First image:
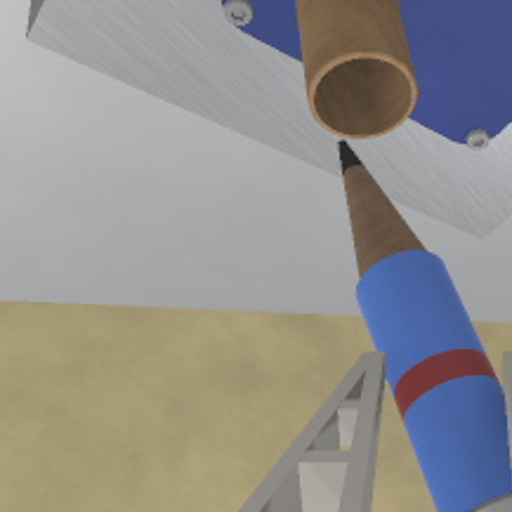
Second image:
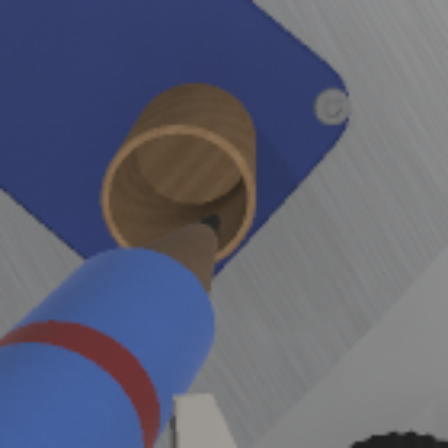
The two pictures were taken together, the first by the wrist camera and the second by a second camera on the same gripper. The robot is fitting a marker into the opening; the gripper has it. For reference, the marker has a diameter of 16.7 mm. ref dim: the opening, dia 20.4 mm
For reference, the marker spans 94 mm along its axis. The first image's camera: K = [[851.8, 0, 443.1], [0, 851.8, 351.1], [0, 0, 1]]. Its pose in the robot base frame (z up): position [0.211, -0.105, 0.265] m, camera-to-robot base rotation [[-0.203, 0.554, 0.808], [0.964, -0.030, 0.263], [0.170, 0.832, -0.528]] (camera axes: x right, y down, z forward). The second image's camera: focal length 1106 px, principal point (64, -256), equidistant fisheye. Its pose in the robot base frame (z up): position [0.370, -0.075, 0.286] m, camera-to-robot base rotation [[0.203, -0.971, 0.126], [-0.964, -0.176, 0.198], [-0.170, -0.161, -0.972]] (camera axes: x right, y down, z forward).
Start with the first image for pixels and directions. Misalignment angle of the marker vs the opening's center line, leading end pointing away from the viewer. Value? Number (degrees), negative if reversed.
1.4

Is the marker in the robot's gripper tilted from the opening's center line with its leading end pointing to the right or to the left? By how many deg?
Left, 10.0°

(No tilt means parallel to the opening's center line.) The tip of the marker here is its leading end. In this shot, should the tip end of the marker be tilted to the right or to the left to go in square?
It should be tilted to the right.

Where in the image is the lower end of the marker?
(342, 143)

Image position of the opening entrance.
(363, 98)

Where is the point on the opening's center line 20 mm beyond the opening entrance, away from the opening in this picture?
(375, 167)

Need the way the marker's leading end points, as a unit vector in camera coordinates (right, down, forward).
[-0.34, -0.78, 0.53]

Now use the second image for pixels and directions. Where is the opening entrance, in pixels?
(178, 200)

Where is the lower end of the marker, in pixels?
(214, 220)

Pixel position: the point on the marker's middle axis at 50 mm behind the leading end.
(100, 364)

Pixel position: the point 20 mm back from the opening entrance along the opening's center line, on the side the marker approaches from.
(167, 237)

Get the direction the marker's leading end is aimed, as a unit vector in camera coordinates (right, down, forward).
[0.34, 0.12, 0.93]

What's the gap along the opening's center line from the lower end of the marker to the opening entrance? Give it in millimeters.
12 mm

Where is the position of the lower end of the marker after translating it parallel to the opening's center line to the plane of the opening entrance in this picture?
(217, 199)

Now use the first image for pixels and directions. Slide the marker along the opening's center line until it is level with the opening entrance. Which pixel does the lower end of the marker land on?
(335, 102)
